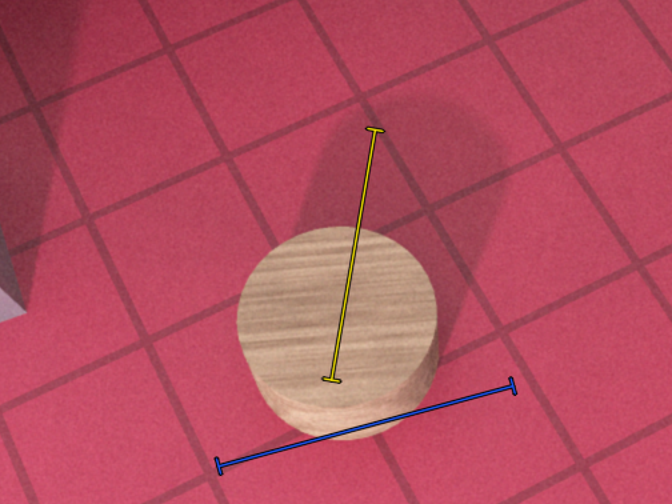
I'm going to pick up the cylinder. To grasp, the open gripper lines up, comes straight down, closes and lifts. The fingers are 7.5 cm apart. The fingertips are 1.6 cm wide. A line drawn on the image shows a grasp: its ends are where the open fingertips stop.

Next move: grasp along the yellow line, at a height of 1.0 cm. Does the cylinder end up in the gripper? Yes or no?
No
